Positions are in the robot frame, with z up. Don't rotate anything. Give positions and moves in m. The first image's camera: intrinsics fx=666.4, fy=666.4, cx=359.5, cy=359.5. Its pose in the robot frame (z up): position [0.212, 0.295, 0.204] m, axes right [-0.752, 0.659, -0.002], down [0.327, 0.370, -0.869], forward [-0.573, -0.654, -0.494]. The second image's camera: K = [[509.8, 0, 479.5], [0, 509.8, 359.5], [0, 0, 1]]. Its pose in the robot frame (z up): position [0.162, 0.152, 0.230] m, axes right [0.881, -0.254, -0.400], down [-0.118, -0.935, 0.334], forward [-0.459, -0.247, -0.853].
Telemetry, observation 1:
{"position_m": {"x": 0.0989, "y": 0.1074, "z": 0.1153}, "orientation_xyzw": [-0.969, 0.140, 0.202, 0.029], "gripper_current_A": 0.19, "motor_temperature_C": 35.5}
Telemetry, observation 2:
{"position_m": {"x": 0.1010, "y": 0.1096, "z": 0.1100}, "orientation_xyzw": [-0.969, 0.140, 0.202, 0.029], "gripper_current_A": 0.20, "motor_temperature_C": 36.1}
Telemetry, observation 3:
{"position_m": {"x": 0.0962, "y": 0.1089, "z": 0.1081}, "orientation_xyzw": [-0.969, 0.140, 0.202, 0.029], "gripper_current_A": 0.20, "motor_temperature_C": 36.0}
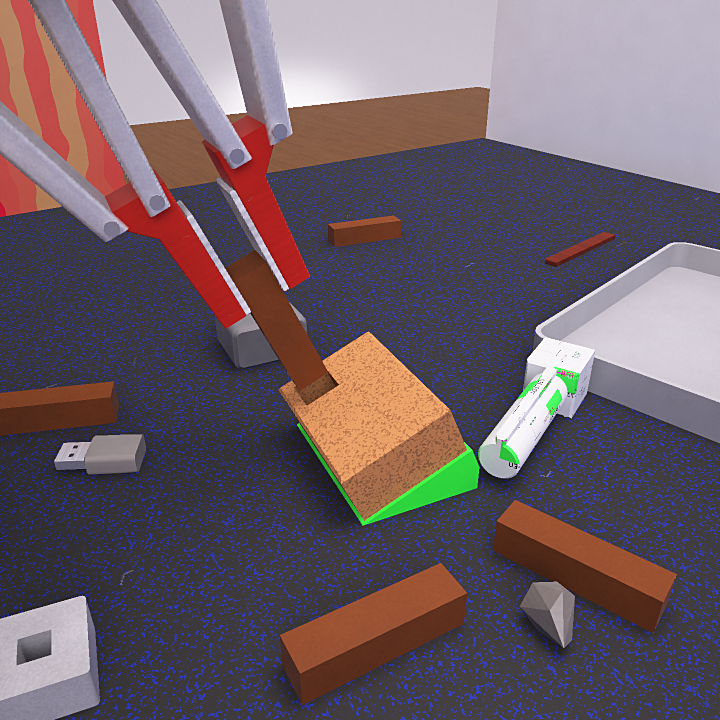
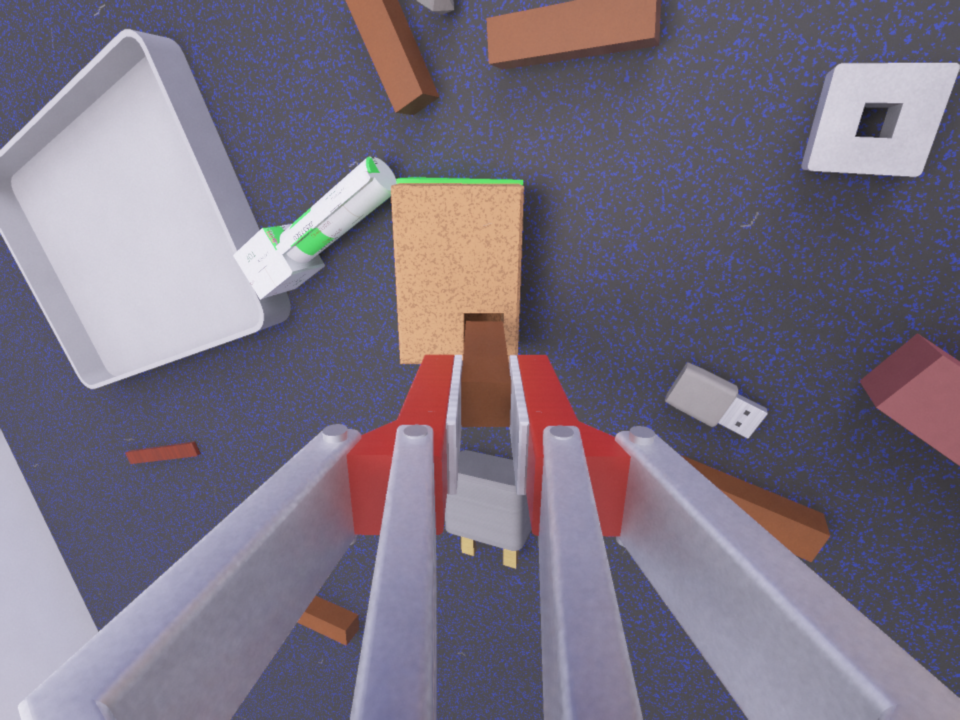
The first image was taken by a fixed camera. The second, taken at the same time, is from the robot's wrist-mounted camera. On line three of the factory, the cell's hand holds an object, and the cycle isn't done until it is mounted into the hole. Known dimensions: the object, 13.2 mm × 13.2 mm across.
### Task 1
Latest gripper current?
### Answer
0.20 A
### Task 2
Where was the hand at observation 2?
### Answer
{"x": 0.1010, "y": 0.1096, "z": 0.1100}
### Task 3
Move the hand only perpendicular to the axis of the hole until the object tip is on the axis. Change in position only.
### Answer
{"x": -0.0002, "y": 0.0001, "z": 0.0001}
